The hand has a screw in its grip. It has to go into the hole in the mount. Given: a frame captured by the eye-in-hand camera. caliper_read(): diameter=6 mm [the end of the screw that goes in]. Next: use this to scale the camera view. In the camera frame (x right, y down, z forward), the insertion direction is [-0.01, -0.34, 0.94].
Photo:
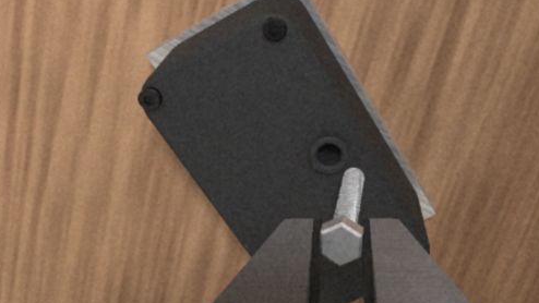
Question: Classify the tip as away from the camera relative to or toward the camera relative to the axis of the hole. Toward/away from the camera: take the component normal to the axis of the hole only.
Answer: away

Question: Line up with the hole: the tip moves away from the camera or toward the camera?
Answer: toward

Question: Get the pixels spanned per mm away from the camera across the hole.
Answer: 3.0

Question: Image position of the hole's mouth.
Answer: (329, 156)

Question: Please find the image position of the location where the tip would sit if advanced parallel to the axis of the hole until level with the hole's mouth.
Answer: (353, 164)

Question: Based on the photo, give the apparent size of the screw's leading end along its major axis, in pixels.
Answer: 20

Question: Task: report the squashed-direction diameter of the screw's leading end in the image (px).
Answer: 19

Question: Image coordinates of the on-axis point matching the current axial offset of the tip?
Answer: (328, 168)

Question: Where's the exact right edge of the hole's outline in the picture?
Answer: (341, 155)

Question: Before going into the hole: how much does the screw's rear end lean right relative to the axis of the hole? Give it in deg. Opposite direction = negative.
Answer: -6

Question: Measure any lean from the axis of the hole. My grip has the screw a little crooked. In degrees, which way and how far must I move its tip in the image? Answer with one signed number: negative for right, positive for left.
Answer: 6°

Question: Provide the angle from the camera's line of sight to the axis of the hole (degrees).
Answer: 27

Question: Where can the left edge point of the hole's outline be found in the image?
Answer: (316, 156)

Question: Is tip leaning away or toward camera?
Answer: away

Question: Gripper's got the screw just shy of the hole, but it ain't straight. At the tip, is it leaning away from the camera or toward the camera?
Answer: Away

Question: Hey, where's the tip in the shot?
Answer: (354, 176)
